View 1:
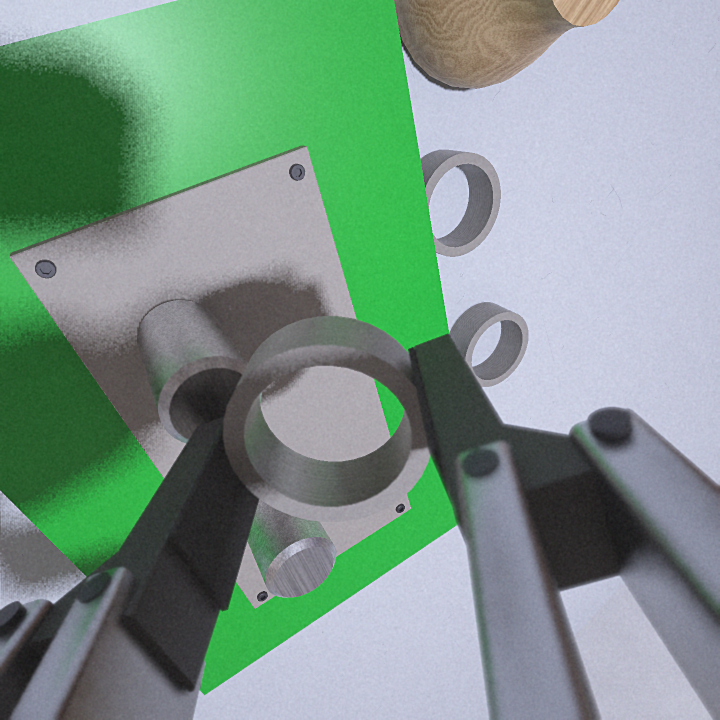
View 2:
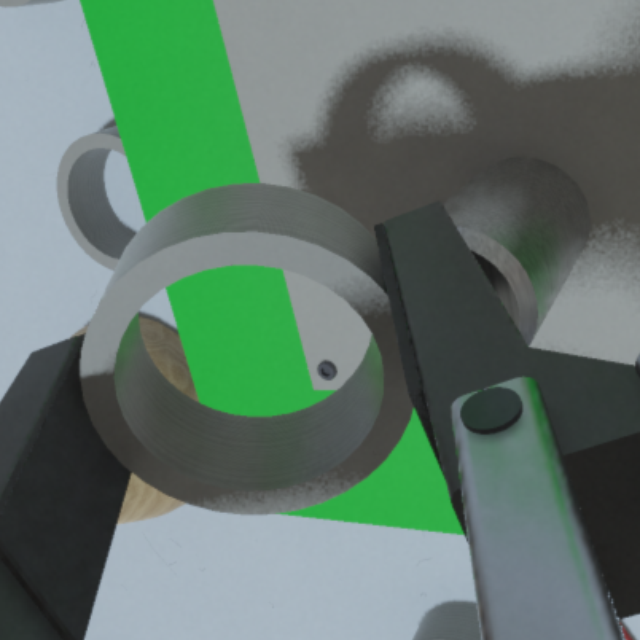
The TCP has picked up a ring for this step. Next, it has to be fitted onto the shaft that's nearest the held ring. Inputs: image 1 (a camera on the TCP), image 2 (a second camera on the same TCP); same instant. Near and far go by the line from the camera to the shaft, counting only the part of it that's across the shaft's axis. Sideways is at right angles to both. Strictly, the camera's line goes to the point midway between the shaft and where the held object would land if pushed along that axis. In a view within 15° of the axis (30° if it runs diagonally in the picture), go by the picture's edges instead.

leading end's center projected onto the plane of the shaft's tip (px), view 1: [310, 376]
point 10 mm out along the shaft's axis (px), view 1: [225, 428]

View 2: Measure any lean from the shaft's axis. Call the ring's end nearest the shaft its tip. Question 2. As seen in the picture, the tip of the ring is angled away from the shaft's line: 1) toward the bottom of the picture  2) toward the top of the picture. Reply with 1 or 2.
2

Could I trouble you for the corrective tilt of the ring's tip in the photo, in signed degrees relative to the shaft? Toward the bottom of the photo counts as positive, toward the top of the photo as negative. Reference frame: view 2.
+23°
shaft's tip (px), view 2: [449, 309]
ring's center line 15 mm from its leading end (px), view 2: [250, 380]
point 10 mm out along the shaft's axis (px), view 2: [424, 339]
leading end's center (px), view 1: [332, 401]
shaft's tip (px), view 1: [214, 406]

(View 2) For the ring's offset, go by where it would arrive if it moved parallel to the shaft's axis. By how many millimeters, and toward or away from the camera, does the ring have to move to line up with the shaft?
16 mm toward the camera.

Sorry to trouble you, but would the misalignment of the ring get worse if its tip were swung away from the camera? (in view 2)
Yes

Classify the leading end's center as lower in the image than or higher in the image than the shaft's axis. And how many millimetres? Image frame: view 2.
higher, 18 mm

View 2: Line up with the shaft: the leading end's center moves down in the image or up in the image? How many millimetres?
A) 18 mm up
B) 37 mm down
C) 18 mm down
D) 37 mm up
C
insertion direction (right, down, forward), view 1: [-0.47, -0.41, 0.78]
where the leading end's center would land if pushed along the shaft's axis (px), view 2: [299, 286]
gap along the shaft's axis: 13 mm
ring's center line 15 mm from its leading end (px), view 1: [328, 438]
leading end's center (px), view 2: [256, 320]

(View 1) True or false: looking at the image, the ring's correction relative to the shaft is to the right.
False
